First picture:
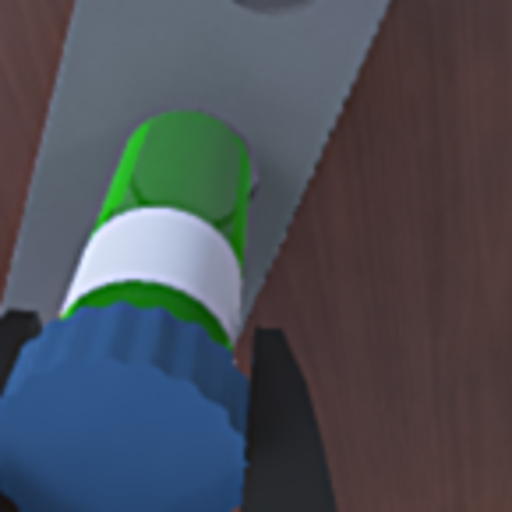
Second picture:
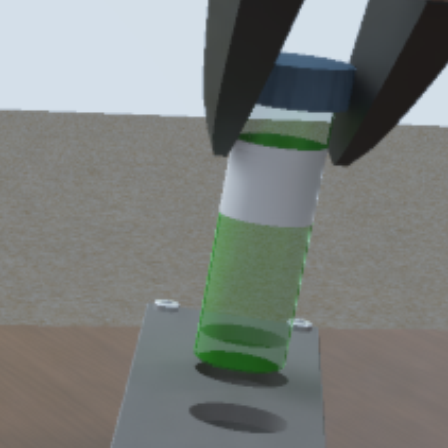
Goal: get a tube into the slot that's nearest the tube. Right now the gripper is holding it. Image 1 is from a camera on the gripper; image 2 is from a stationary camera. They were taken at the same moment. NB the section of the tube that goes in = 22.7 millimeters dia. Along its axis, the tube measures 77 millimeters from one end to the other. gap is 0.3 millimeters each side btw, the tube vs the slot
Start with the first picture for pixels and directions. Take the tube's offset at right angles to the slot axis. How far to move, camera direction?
2 mm away from the camera.
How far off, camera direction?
2 mm too close to the camera.
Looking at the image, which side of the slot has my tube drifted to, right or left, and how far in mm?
Left, 1 mm
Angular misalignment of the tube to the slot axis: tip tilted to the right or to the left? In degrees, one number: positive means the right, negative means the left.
0
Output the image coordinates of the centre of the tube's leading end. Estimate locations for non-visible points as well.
[186, 171]
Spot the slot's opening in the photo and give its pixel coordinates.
[192, 174]
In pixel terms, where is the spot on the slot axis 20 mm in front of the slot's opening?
[180, 225]
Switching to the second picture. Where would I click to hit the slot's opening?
[241, 373]
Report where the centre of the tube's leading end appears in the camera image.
[238, 362]
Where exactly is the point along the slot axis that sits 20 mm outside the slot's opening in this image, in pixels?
[255, 298]
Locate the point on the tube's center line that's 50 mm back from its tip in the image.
[275, 169]
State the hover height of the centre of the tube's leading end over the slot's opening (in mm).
3 mm
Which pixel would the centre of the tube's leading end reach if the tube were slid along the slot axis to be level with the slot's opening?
[236, 371]
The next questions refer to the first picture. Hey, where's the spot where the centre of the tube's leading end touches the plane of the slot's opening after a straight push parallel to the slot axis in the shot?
[188, 165]
